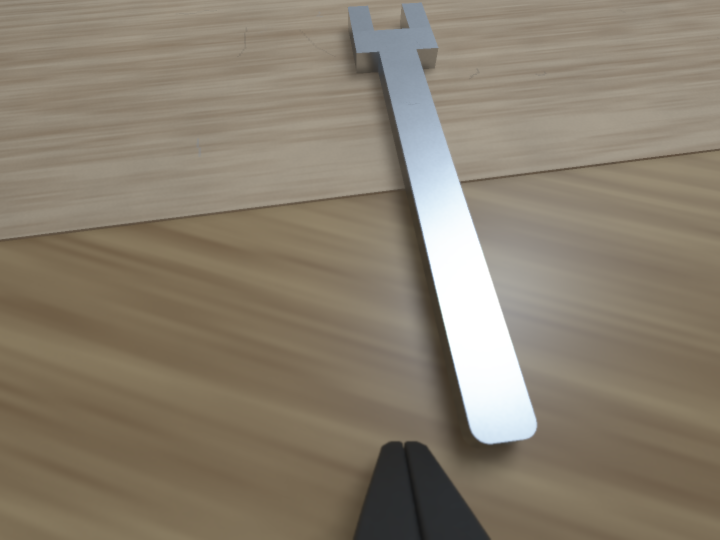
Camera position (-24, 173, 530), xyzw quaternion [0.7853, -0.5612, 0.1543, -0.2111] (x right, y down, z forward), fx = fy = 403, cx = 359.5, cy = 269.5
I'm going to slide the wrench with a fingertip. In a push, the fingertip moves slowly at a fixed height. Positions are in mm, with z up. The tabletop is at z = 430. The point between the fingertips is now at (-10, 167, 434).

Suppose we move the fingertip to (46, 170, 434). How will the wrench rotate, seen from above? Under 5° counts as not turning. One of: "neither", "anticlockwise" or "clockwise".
anticlockwise

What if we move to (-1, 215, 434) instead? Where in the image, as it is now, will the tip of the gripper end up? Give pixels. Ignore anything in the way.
(225, 341)
